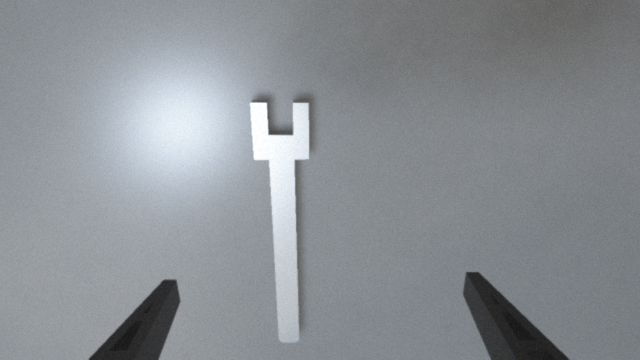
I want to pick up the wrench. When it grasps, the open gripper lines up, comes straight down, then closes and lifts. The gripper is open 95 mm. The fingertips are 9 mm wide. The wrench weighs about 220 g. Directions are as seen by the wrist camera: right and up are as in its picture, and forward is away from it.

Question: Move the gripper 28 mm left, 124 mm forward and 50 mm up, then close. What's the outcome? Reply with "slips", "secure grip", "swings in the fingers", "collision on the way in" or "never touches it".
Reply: secure grip

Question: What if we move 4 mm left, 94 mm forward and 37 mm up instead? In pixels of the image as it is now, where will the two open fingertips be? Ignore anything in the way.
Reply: (226, 179) and (399, 175)

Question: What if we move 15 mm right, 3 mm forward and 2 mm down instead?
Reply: (225, 294) and (505, 287)

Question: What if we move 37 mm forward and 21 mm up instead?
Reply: (206, 217) and (435, 212)

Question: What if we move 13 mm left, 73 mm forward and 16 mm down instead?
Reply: (199, 285) and (390, 280)

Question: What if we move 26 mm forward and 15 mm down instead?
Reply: (199, 312) and (442, 306)

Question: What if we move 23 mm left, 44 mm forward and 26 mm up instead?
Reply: (159, 204) and (378, 199)

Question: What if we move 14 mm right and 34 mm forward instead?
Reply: (238, 269) and (469, 263)
